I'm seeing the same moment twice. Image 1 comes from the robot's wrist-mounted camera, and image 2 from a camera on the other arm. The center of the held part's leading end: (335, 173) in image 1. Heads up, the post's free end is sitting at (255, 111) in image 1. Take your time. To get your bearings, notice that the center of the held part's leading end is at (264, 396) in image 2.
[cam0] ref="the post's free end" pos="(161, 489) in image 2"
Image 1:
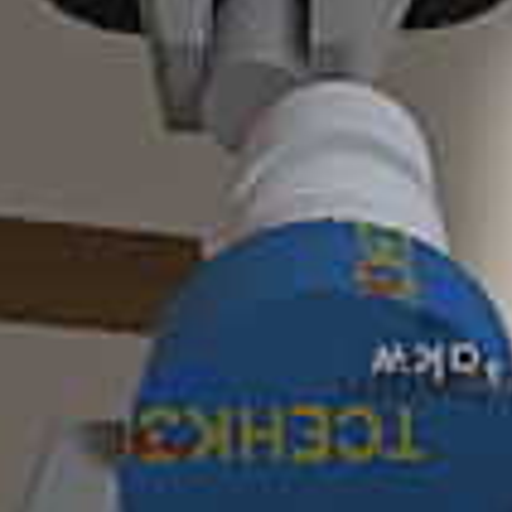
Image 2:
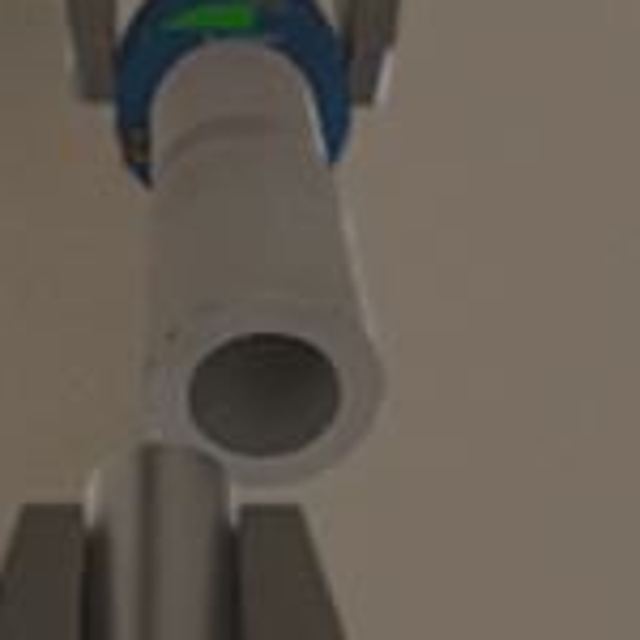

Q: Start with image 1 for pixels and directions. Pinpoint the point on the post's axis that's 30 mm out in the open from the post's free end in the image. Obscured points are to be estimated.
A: (244, 237)
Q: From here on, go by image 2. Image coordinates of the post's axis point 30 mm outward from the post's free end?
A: (161, 271)
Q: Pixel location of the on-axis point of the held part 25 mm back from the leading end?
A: (249, 261)
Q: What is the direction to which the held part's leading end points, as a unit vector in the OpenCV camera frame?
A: [-0.01, 0.54, -0.84]
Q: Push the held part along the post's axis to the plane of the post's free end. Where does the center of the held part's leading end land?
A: (268, 456)
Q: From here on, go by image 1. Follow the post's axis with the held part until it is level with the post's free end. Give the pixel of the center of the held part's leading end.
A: (335, 145)
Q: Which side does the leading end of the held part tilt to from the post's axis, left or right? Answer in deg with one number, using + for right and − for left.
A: 1
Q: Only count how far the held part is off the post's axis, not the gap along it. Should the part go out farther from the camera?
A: No
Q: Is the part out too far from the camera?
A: Yes
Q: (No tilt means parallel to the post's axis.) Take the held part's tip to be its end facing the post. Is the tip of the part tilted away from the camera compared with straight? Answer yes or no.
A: yes
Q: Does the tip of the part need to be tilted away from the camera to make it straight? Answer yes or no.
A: no
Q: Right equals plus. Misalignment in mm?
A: 10.1 mm
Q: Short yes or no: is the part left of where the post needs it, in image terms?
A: No
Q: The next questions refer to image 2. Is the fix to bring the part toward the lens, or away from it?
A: Away from the lens, 4.5 mm.
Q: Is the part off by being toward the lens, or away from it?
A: Toward the lens, 4.5 mm.
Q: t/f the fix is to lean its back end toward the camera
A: true
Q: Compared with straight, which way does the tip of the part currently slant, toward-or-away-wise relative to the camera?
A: Toward the camera
